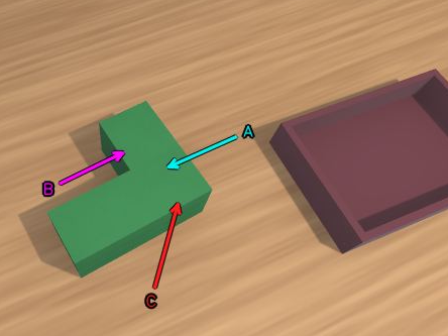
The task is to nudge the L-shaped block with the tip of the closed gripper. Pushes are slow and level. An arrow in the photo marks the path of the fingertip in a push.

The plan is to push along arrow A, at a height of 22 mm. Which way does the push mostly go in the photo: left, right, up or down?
left

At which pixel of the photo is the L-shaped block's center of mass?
[132, 191]

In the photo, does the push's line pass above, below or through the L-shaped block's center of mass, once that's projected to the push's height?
Through it

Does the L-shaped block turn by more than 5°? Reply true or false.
false
